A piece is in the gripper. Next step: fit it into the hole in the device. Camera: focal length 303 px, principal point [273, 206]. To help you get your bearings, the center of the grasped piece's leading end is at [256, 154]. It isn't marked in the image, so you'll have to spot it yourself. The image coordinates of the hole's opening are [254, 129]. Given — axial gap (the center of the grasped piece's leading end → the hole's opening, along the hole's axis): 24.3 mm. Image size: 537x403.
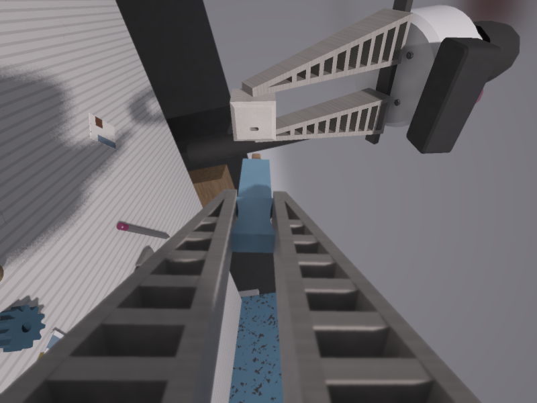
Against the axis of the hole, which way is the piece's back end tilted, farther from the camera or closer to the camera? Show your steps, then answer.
Leading end at [256, 154]
50 mm back along its center line: [254, 203]
If it were straight, that would be at [255, 221]
The difference has a component of 16.4 px closer to the camera
At about 1.9 px/mm, that's 16.4 / 1.9 = 8.6 mm
Its back end leans asin(8.6 / 50) = 10° that way, so its leading end points farther from the camera
Final answer: closer
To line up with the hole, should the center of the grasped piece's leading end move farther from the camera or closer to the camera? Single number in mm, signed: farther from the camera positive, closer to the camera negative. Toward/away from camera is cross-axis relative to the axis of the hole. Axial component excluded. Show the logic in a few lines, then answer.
Leading end at [256, 154], hole at [254, 129]
Gap along the axis ≈ 24.3 mm
Pushed straight in, it lands at [256, 132]
Its miss has a component of 3.7 px farther from the camera
Scale that way ≈ 1.58 px/mm
Offset = 3.7 / 1.58 = 2.3 mm
Final answer: -2.3
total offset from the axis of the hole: 2.9 mm
